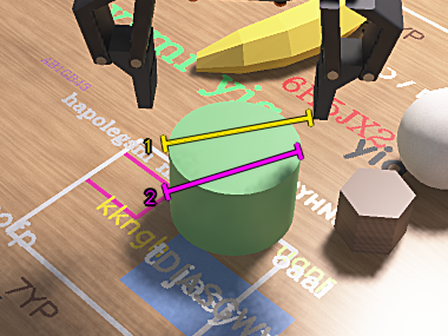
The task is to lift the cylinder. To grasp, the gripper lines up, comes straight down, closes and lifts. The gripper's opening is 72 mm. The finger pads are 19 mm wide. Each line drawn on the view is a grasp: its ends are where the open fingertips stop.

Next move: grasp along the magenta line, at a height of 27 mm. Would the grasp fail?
No
